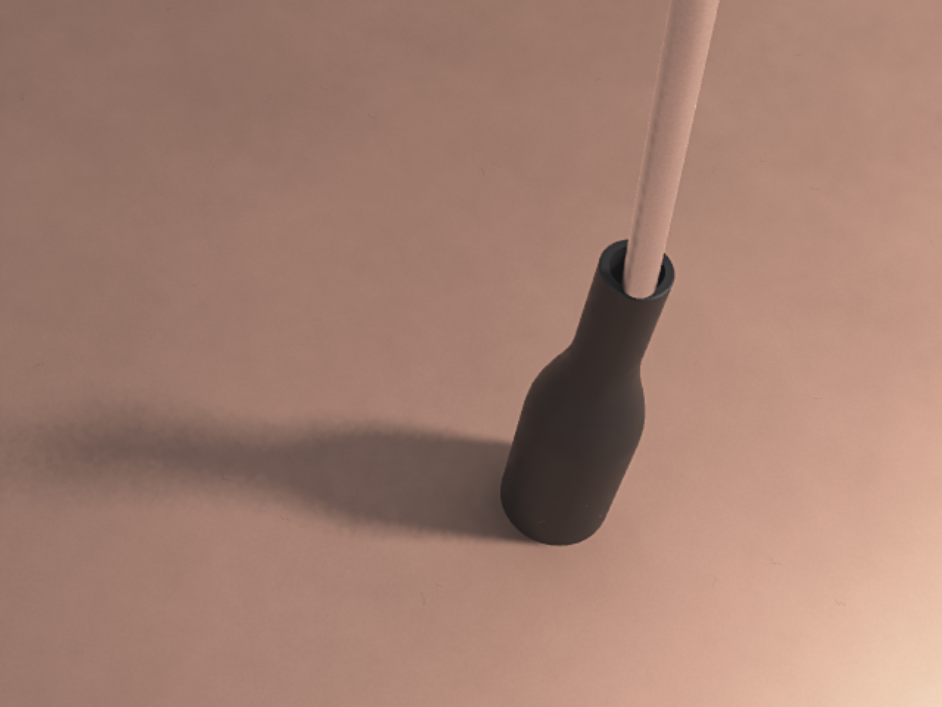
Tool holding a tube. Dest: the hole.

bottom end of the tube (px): x=638, y=283
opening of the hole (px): x=637, y=268
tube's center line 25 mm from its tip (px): x=652, y=213
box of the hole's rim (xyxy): [609, 246, 665, 291]
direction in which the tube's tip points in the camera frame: [0.01, 0.50, 0.87]
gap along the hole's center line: 1 mm
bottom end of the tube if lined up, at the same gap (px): x=638, y=264
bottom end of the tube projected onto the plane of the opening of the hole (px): x=637, y=287
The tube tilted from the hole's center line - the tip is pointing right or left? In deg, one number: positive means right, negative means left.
+5.2
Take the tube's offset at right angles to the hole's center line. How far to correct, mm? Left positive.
1 mm
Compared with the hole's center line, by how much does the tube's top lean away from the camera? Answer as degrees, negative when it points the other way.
-6.5
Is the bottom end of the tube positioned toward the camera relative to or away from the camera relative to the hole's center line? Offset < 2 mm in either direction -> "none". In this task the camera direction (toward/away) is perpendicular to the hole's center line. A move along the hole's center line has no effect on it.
toward
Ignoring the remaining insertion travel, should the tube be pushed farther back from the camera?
Yes.
